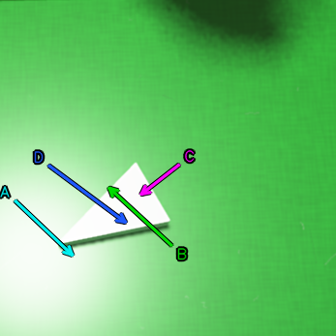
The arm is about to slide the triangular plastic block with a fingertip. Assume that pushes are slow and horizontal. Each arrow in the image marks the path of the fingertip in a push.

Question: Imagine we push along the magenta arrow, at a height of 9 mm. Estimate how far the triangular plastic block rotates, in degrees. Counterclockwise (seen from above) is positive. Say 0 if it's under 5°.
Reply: 0
